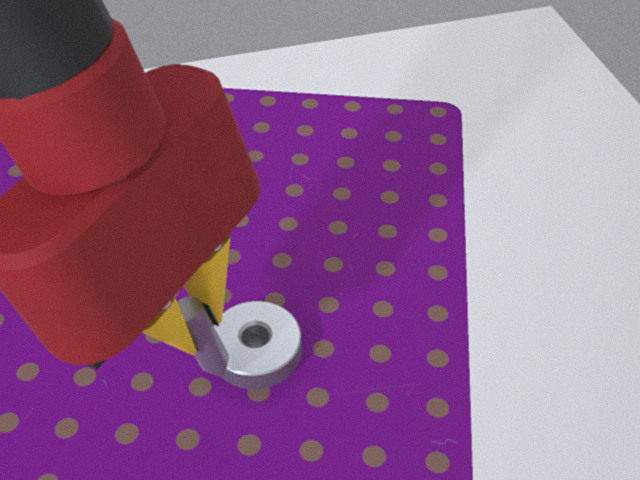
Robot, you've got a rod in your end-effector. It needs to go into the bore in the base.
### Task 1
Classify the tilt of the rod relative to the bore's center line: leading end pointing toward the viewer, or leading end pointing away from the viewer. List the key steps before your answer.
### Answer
Leading end at (220, 370)
30 mm back along its center line: (199, 332)
If it were straight, that would be at (215, 333)
The difference has a component of 3.3 px away from the viewer
At about 1.72 px/mm, that's 3.3 / 1.72 = 1.9 mm
Its top leans asin(1.9 / 30) = 4° that way, so its leading end points toward the viewer
=> toward

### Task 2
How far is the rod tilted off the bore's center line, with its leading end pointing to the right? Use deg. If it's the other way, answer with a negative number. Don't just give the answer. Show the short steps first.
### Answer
Leading end at (220, 370)
30 mm back along its center line: (199, 332)
If it were straight, that would be at (215, 333)
The difference has a component of 15.4 px to the left
At about 2.18 px/mm, that's 15.4 / 2.18 = 7.1 mm
Its top leans asin(7.1 / 30) = 14° that way, so its leading end points to the right
=> 14

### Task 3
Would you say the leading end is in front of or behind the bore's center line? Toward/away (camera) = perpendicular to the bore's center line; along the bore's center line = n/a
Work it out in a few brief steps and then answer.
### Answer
Leading end at (220, 370), bore at (255, 334)
Gap along the axis ≈ 8.2 mm
Pushed straight in, it lands at (221, 379)
Its miss has a component of 41.0 px toward the viewer
Scale that way ≈ 1.61 px/mm
Offset = 41.0 / 1.61 = 25.5 mm
=> in front

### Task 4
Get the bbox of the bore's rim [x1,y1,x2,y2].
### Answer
[241, 323, 269, 345]

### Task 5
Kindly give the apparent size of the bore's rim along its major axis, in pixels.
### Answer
28 px

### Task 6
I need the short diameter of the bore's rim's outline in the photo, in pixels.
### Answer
22 px

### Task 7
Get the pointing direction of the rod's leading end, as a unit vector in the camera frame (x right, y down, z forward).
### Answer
[0.24, 0.69, 0.69]

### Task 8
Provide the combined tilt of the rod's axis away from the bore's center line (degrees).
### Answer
14°
